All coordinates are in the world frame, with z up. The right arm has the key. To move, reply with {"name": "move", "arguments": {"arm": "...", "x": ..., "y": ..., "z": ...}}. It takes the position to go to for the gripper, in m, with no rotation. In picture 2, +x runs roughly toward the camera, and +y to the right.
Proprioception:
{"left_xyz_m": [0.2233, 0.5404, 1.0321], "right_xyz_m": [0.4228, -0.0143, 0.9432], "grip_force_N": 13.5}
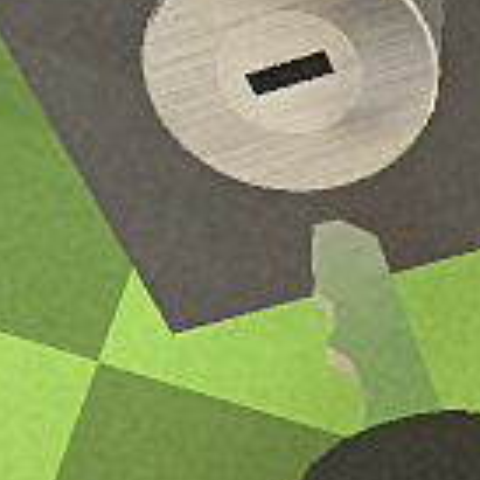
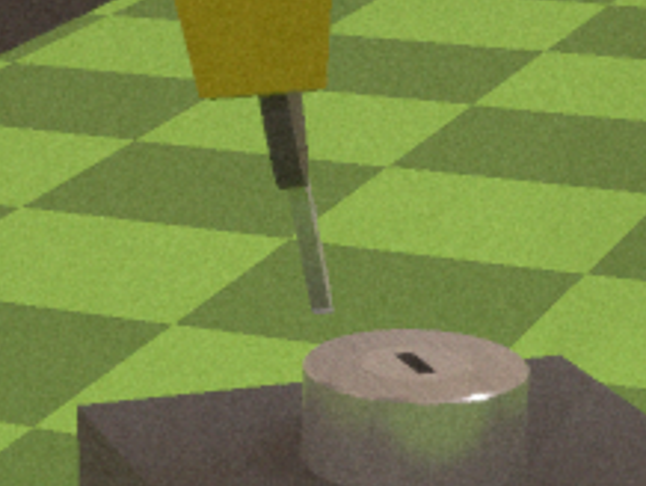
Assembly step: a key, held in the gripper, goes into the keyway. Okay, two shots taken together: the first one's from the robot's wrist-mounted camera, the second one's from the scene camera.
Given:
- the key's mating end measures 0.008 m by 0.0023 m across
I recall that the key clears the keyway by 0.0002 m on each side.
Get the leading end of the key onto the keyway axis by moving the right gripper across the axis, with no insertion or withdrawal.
{"name": "move", "arguments": {"arm": "right", "x": 0.4194, "y": -0.0023, "z": 0.9432}}
